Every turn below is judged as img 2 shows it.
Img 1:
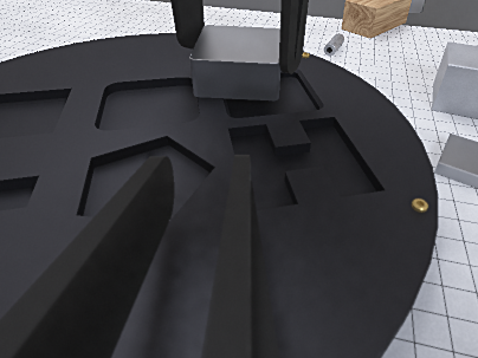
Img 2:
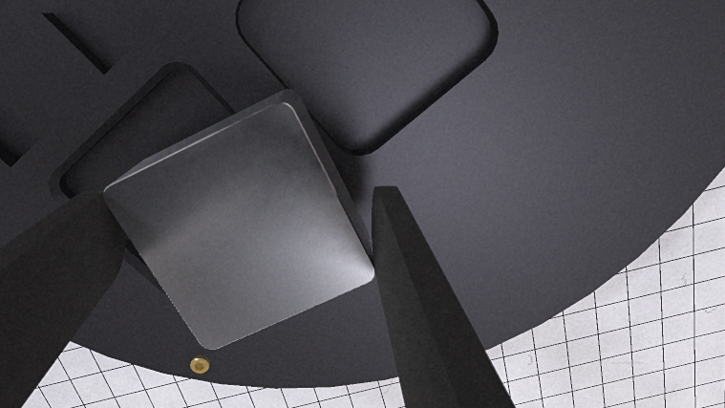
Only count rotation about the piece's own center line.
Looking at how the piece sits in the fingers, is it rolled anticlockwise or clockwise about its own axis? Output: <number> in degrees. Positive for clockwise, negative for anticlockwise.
-25
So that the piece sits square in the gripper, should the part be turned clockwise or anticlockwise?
Clockwise
